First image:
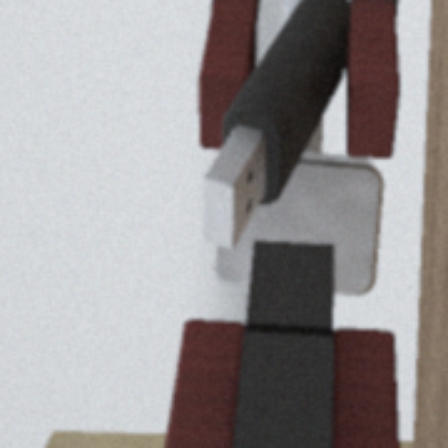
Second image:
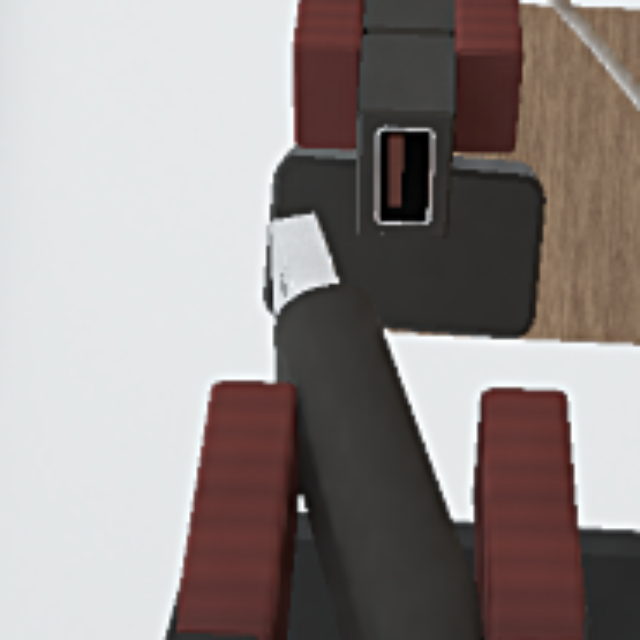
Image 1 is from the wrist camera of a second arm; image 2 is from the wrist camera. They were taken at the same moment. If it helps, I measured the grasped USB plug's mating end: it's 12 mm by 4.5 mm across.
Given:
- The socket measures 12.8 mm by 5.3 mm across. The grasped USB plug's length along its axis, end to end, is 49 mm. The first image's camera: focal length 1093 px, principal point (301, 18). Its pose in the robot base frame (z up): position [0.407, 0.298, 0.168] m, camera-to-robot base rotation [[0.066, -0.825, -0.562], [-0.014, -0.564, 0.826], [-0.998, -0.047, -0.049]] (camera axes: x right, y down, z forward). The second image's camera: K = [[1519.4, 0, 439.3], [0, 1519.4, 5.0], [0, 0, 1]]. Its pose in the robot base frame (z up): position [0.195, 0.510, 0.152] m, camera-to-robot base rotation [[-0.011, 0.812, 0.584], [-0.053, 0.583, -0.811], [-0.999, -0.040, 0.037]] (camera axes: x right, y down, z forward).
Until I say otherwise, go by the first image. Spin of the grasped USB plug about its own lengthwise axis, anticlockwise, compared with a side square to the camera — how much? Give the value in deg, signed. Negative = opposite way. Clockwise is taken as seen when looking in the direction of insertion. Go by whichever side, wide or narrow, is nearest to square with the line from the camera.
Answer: -22
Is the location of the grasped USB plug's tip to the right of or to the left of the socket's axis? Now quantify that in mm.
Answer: 10.5 mm left
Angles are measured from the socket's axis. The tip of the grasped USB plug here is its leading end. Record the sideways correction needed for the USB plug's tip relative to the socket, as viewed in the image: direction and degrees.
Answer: Right, 17°
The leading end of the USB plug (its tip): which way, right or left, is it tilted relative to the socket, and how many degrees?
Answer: Left, 17°
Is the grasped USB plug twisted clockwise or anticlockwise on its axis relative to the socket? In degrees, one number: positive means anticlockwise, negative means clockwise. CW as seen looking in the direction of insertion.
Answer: 0
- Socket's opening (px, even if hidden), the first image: (292, 289)
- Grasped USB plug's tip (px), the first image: (218, 214)
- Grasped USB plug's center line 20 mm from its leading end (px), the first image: (271, 125)
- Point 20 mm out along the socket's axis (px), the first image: (298, 180)
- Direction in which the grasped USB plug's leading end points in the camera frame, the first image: [-0.33, 0.52, -0.79]
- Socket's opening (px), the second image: (404, 177)
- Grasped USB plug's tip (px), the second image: (294, 259)
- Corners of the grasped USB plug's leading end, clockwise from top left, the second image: (269, 219), (316, 210), (317, 298), (273, 306)
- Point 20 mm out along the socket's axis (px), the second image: (399, 322)
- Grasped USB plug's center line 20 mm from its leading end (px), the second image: (344, 419)
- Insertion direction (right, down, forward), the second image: [0.00, -0.58, 0.81]
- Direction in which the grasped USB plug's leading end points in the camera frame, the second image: [-0.29, -0.57, 0.77]
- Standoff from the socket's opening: 11.8 mm
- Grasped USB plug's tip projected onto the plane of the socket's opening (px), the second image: (303, 178)
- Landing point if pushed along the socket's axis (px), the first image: (208, 281)
